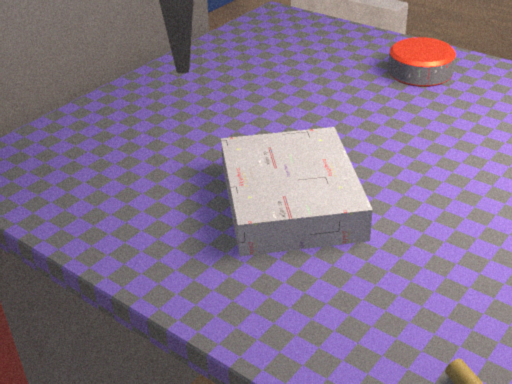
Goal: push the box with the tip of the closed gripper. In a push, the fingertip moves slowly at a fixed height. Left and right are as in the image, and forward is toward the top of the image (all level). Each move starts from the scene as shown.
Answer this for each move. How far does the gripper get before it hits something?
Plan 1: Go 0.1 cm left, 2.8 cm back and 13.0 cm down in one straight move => About 12.7 cm
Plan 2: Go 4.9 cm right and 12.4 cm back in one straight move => All the way
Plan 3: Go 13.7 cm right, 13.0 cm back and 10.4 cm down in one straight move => About 18.1 cm
